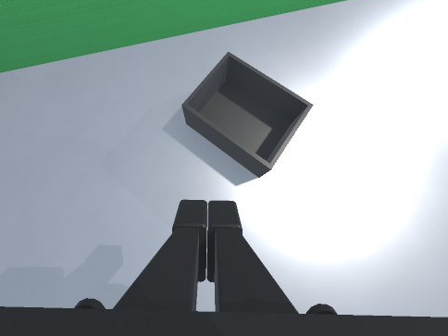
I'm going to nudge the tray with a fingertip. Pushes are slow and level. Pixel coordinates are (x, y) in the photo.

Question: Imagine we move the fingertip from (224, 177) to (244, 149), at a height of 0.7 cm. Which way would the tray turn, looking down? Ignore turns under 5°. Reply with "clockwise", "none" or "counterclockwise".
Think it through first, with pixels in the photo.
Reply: In the photo, it goes mostly up.
The center of mass is at (243, 117). Projected to the push's height, it's at (241, 122).
The push's line passes right of the center of mass.
Pushing up, right of the center of mass, turns it counterclockwise.
Answer: counterclockwise
